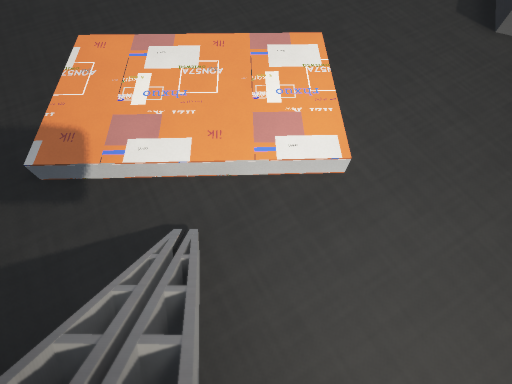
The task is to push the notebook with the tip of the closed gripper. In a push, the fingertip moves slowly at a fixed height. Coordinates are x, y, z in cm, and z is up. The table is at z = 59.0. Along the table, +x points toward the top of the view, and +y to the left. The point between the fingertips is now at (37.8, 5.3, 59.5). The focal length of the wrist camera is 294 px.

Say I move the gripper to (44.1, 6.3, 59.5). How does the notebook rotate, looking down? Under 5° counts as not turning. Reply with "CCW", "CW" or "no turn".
CW
